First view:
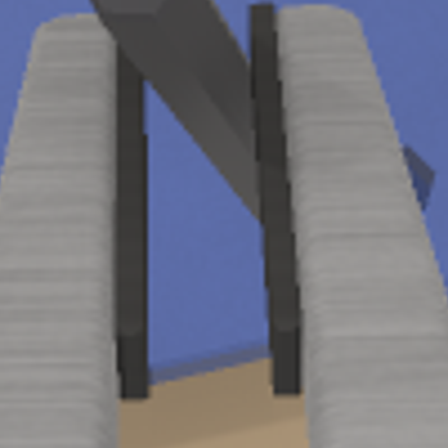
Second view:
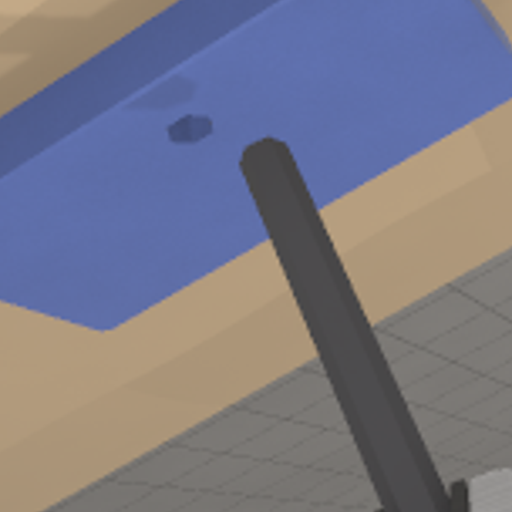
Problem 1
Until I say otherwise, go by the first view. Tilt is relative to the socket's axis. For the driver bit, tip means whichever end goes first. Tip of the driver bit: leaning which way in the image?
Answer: Right
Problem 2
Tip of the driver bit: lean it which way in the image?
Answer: Left
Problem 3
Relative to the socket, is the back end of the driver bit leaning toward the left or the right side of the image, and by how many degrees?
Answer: Toward the left side, 5 degrees
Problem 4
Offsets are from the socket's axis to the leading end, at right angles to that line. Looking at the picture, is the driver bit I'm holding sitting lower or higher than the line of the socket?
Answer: lower
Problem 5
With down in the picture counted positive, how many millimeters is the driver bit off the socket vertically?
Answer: 3.9 mm
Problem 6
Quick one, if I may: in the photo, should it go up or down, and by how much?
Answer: Up, 3.9 mm
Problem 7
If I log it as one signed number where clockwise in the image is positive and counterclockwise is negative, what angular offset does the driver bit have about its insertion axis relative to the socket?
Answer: 19°
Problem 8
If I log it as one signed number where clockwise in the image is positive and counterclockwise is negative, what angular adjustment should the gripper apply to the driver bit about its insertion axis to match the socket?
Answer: -19°
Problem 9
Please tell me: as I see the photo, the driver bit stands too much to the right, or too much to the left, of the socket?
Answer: Too much to the left
